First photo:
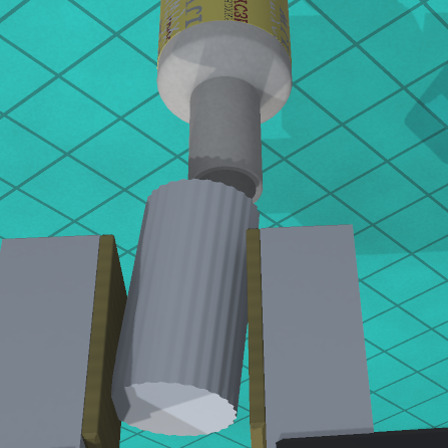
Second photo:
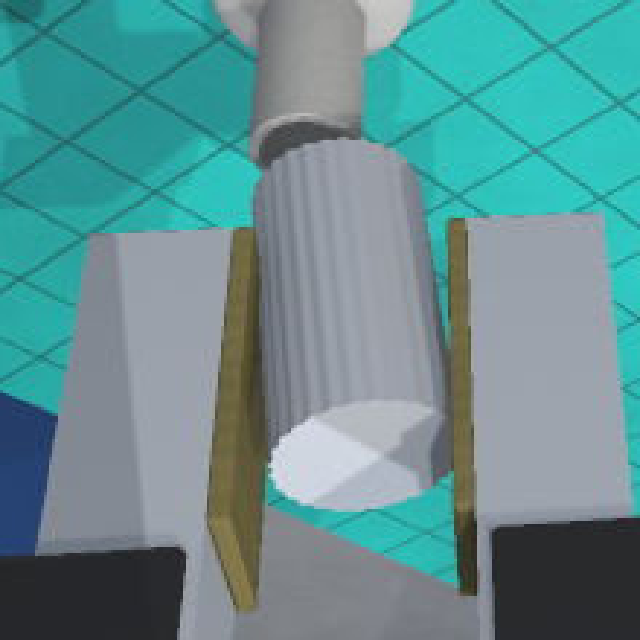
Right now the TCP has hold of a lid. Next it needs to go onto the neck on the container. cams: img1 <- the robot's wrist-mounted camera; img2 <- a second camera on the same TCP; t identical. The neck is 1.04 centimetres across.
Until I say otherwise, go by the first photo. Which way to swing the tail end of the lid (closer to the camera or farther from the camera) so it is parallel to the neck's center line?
closer
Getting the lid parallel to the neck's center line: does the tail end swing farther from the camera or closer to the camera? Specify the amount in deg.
closer, 5°
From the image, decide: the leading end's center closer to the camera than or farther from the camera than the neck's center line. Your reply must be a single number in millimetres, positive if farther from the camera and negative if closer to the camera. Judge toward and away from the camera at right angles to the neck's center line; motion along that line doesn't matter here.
-0.9
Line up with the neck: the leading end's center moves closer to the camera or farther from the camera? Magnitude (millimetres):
farther, 0.9 mm
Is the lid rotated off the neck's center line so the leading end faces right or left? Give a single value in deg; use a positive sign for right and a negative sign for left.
7
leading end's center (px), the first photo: (203, 212)
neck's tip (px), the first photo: (225, 189)
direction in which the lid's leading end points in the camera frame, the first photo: [0.03, -0.79, 0.61]
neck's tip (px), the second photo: (305, 152)
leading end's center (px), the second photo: (337, 196)
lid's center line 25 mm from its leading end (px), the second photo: (363, 419)
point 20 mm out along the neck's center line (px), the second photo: (294, 331)
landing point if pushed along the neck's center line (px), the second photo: (338, 158)
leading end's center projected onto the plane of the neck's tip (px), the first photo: (203, 185)
